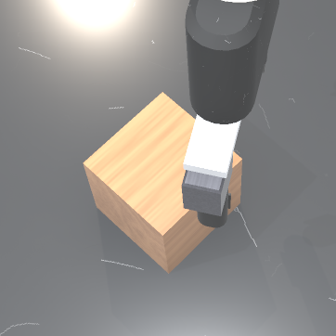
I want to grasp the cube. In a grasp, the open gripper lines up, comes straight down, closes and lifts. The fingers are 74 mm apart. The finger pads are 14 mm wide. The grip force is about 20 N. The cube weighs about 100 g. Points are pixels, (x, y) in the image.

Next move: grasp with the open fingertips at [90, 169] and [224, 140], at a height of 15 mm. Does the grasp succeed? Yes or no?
No
